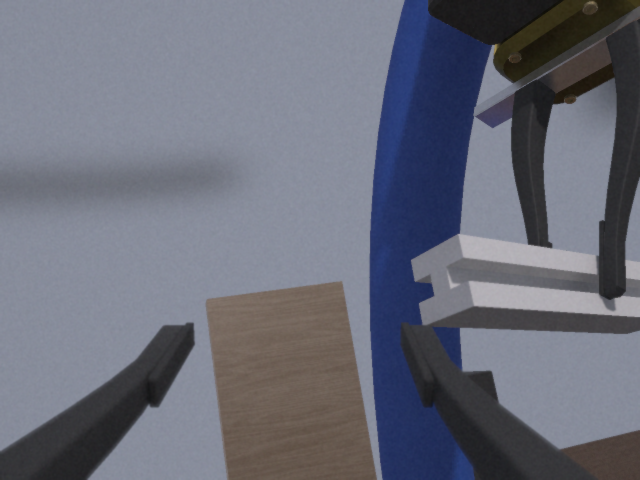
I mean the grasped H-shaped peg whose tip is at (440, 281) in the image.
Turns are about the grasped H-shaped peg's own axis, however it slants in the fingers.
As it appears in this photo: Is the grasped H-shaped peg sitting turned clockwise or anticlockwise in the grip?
anticlockwise
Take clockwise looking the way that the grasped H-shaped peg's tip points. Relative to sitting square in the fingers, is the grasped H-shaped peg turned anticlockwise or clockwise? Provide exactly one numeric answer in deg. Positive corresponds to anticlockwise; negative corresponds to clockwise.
-7
